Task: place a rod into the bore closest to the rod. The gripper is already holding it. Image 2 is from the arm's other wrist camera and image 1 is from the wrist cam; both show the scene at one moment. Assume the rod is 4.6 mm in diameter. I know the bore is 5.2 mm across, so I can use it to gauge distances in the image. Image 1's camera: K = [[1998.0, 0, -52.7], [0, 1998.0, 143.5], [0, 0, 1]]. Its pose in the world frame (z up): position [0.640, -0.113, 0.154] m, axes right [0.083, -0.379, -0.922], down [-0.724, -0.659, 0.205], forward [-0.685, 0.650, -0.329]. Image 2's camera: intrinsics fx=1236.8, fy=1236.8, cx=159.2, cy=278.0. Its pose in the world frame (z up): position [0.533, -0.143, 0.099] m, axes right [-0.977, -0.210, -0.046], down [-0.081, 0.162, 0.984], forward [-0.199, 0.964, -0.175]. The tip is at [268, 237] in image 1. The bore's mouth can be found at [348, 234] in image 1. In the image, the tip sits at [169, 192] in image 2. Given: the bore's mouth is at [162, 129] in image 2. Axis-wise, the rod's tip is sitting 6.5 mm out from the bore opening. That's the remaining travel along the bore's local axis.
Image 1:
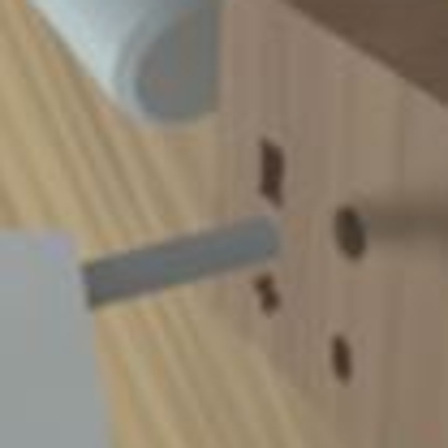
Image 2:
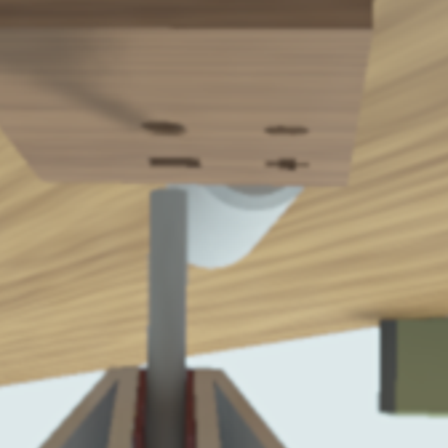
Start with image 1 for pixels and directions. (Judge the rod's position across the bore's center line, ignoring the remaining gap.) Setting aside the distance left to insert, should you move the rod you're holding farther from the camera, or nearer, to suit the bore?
Nearer
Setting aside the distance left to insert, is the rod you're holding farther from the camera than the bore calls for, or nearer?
Farther
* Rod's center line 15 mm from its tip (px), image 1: [129, 274]
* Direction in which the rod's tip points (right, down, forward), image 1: [0.93, -0.22, 0.30]
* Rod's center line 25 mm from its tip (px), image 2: [165, 405]
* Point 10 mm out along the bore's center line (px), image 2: [158, 213]
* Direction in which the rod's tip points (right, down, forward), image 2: [0.02, -0.99, 0.16]
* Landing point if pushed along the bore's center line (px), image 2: [171, 138]
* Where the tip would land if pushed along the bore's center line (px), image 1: [326, 223]
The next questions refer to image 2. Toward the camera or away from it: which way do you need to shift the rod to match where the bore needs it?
Toward
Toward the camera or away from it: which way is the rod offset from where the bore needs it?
Away
